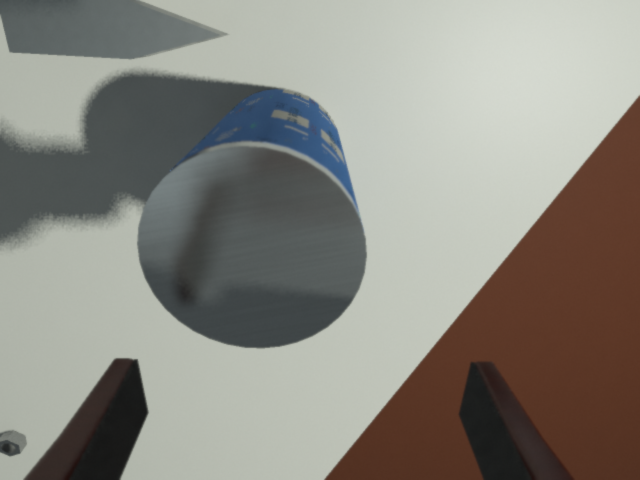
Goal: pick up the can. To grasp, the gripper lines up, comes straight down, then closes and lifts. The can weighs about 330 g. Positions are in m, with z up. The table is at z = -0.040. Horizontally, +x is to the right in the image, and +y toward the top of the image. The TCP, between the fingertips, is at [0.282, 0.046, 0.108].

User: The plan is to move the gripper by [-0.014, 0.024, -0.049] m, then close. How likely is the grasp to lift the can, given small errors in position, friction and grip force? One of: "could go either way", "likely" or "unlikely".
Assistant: likely

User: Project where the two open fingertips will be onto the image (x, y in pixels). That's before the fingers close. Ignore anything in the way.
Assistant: [139, 225] and [388, 229]

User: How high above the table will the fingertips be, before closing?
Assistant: 0.099 m

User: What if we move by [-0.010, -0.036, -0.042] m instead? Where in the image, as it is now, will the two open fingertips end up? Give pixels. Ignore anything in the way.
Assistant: [173, 375] and [390, 377]

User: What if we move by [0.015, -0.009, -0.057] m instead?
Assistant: [238, 293] and [452, 296]

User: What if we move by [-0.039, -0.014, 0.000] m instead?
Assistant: [9, 427] and [317, 428]

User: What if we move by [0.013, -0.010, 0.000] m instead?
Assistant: [197, 414] and [504, 416]
